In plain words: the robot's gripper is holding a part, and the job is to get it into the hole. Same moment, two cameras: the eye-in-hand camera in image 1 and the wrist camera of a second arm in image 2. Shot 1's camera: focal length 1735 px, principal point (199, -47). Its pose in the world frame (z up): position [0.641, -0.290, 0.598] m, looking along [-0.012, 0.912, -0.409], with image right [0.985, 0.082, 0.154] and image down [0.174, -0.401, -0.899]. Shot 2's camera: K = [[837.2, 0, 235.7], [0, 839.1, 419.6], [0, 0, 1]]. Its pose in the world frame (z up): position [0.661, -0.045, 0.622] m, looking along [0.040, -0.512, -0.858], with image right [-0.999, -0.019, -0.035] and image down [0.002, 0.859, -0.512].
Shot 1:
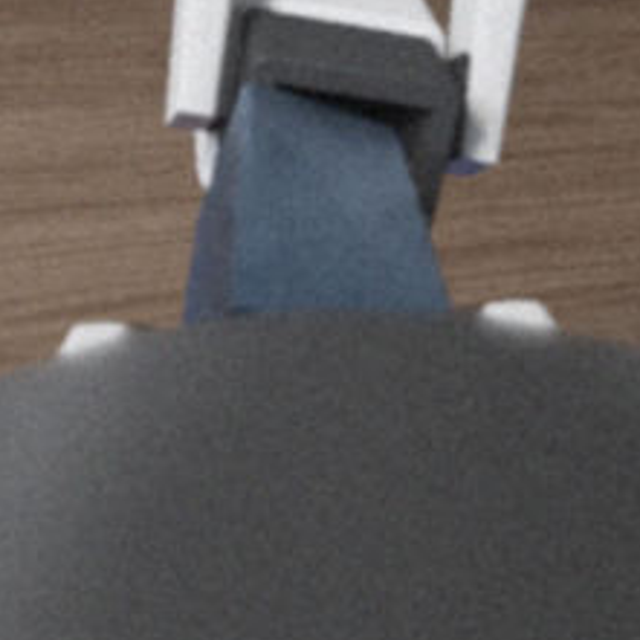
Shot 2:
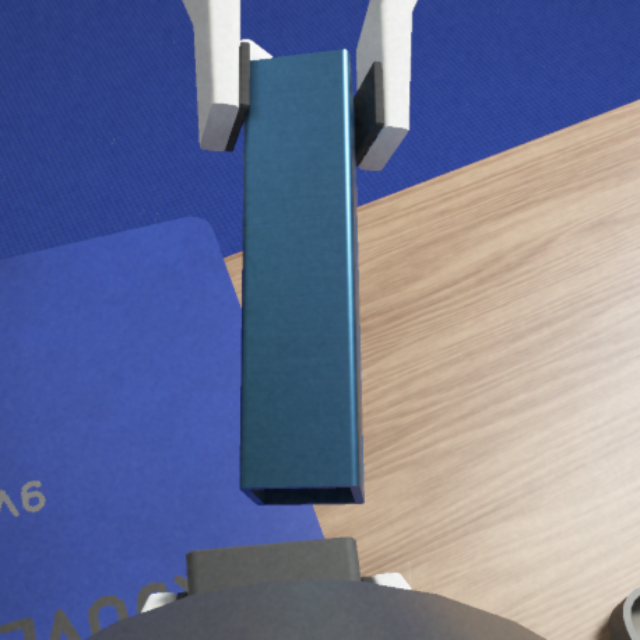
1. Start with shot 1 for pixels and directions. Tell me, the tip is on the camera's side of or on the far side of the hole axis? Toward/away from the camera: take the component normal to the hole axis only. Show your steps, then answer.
Shot 1: tip at (296, 181), hole at (338, 170)
Shot 2: tip at (304, 496), hole at (271, 560)
Let g be the gap along the axis, d the offset away from shot 1's camera, and s the offset to the right in shot 1
s ≈ -5.4 mm
In shot 1 it looks -0.1 mm out along the axis: 0.39 g + 0.92 d + 0.03 s = -0.1
In shot 2 it looks 10.5 mm out along the axis: 0.98 g - 0.18 d + 0.09 s = 10.5
Solving: g = 10.4 mm, d = -4.3 mm
So: camera's side
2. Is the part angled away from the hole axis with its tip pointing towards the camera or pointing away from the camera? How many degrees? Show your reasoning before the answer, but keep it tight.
Tip at (296, 181)
30 mm back along its center line: (301, 256)
If it were straight, that would be at (321, 292)
The difference has a component of 38.2 px towards the camera
At about 8.79 px/mm, that's 38.2 / 8.79 = 4.3 mm
Its tail end leans asin(4.3 / 30) = 8° that way, so its tip points away from the camera
So: away, 8°
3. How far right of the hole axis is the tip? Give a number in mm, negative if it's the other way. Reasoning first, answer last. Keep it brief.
Tip at (296, 181), hole at (338, 170)
Gap along the axis ≈ 10.4 mm
Pushed straight in, it lands at (289, 150)
Its miss has a component of 42.6 px left
Scale that way ≈ 7.87 px/mm
Offset = 42.6 / 7.87 = 5.4 mm
So: -5.4
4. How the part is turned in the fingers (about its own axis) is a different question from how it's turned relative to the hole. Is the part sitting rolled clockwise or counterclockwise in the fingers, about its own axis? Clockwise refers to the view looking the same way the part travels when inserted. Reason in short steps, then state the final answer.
Across its tip, its midline runs from (218, 155) to (374, 208)
Square in the fingers, that would run from (214, 186) to (379, 177)
So it's rolled about 22° clockwise
So: clockwise
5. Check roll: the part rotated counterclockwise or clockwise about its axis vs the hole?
clockwise
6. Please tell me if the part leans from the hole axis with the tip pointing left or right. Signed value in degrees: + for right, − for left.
2
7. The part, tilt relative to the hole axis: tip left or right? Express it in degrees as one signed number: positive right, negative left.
2
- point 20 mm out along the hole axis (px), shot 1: (357, 235)
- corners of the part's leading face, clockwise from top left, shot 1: (244, 78), (402, 131), (347, 283), (192, 231)
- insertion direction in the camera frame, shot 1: [-0.03, -0.26, 0.97]
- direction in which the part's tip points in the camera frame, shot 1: [0.04, -0.13, 0.99]
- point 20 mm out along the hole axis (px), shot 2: (261, 450)
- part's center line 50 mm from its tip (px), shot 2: (302, 234)
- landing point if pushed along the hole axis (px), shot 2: (311, 555)
